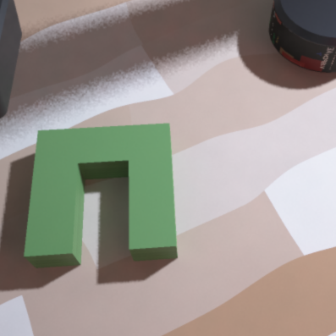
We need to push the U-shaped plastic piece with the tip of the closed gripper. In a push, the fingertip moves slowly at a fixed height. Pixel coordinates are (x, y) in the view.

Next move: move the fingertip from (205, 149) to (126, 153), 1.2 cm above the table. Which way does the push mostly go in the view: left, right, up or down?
left

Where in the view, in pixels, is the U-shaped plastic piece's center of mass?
(105, 185)

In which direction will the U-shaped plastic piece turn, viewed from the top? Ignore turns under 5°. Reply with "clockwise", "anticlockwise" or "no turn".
anticlockwise
